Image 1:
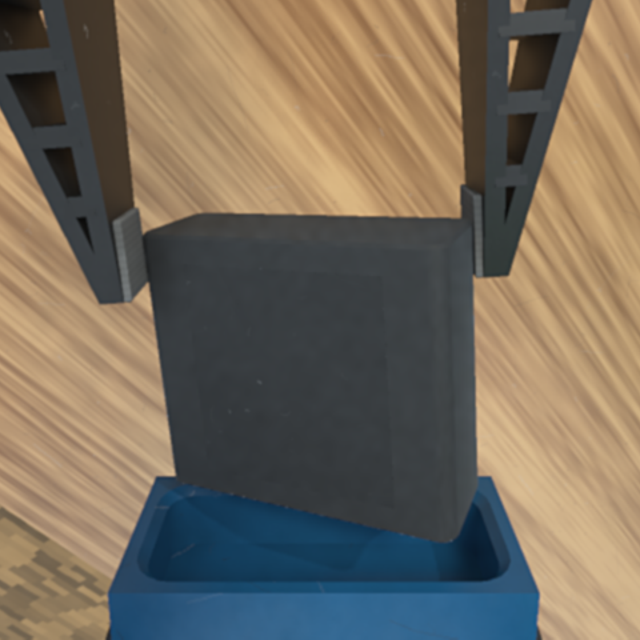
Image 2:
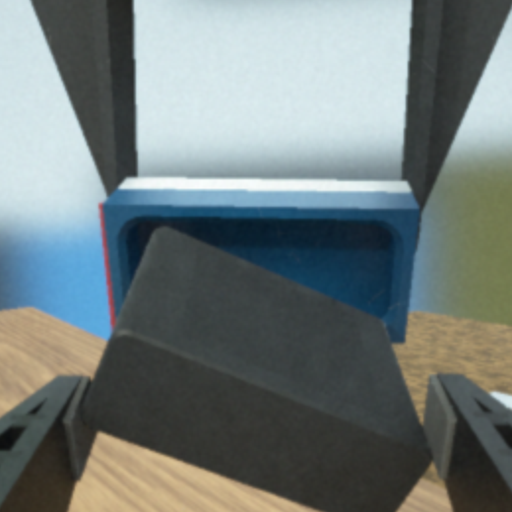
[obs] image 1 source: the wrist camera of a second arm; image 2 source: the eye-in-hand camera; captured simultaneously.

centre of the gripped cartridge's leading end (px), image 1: (321,481)
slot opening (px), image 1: (323,527)
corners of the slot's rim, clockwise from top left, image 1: (172,487), (475,487), (507,574), (140,574)
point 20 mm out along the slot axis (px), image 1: (323,428)
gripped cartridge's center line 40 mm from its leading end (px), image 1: (304,280)
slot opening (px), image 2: (258,276)
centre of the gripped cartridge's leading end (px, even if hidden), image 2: (259,310)
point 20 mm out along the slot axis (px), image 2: (251,313)
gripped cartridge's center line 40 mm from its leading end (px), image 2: (259,407)
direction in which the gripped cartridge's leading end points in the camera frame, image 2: [0.00, -0.48, 0.88]
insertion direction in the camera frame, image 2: [0.08, -0.47, 0.88]
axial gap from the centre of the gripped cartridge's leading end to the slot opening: 5.5 mm
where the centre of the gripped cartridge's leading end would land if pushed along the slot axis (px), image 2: (260,300)
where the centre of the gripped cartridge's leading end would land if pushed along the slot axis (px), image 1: (321,506)

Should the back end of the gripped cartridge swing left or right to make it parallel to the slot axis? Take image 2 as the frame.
left

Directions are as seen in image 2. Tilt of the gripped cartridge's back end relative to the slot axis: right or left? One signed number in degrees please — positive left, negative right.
-4

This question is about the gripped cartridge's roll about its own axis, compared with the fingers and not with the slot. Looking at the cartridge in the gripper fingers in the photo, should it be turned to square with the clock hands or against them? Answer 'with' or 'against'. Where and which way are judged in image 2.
against

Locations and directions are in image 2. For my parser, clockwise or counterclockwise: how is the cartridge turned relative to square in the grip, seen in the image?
clockwise

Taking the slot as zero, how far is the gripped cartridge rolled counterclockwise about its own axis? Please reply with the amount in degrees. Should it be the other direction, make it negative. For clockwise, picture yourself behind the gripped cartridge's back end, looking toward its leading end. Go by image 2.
-25

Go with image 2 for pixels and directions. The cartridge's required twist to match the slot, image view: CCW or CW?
CCW

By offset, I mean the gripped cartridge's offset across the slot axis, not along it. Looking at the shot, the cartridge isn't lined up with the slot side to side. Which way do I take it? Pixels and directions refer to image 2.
Left

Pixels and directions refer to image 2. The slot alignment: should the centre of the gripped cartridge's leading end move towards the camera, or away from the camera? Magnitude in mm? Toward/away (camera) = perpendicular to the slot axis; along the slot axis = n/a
towards, 5.8 mm

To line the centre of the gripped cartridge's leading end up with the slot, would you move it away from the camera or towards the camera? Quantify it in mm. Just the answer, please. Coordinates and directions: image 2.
towards, 5.8 mm
